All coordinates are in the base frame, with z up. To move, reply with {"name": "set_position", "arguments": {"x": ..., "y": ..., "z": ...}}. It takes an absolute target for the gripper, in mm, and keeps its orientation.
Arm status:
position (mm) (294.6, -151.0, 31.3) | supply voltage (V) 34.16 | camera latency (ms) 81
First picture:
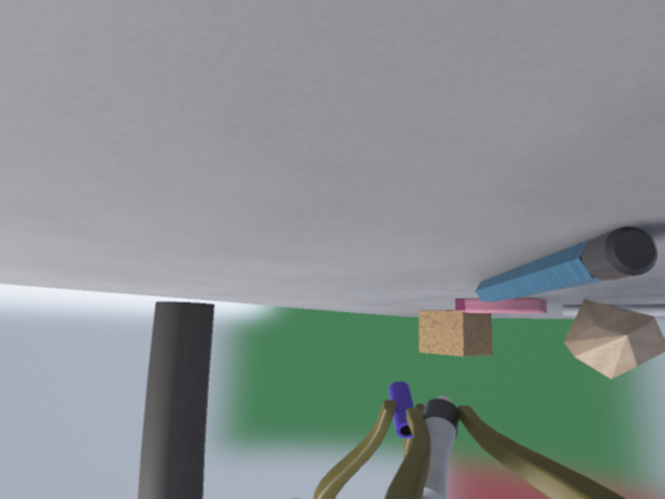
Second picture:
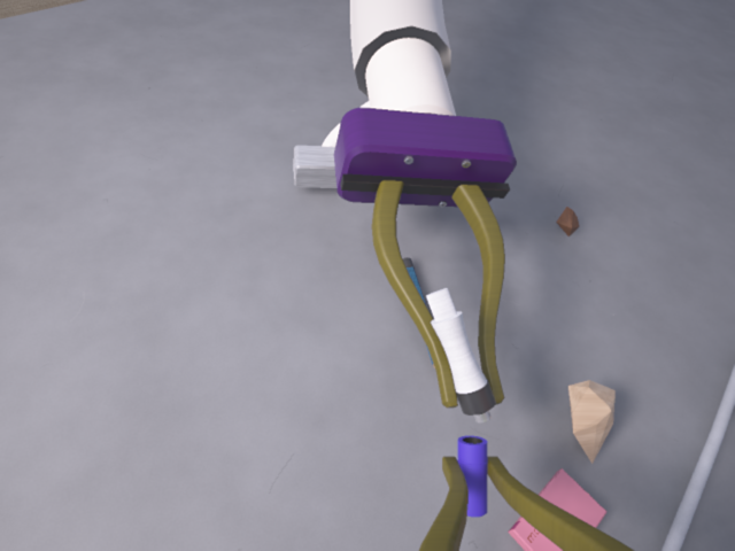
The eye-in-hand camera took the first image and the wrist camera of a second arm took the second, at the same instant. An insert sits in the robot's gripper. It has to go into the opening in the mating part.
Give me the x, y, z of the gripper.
(294.6, -151.0, 31.3)
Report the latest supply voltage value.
34.16 V
